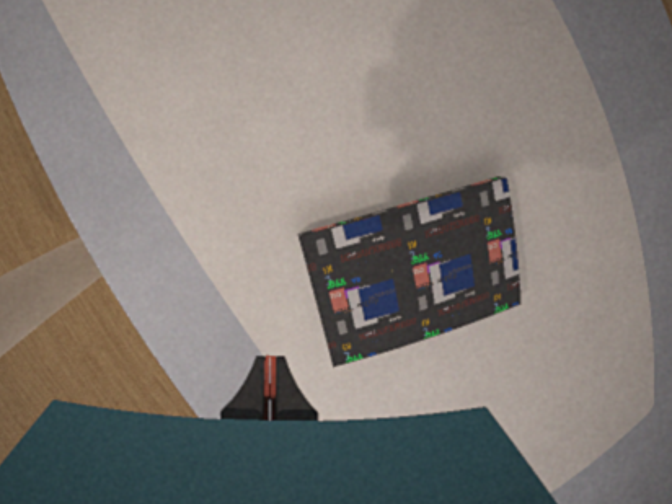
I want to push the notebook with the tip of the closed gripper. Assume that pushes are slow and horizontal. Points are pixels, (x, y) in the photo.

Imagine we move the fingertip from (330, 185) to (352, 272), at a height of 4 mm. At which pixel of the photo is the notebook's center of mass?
(421, 272)

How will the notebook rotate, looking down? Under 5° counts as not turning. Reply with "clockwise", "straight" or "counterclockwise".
counterclockwise
